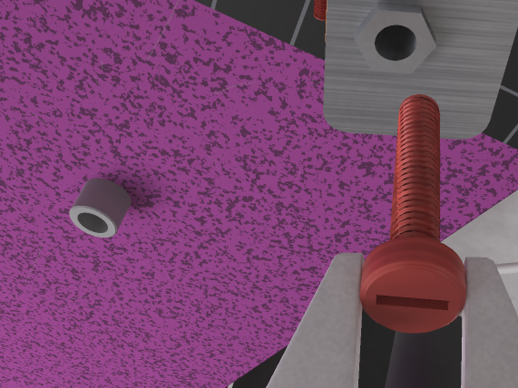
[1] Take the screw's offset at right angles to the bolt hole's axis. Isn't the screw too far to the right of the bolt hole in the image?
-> Yes
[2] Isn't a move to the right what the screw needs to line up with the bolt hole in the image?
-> No
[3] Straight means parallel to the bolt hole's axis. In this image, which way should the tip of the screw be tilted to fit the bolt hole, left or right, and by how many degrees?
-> Left, 3.6 degrees
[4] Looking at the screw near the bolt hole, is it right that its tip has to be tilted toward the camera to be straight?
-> Yes
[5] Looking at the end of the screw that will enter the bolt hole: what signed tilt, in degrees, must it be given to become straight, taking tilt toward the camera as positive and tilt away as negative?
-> 9.8°
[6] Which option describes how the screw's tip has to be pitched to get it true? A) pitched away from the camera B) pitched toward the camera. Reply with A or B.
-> B
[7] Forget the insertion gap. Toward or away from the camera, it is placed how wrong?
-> Too far away from the camera
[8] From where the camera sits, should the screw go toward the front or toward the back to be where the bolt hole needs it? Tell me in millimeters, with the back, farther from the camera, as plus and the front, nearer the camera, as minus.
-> -2.7 mm
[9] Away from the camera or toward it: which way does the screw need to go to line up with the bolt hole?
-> toward
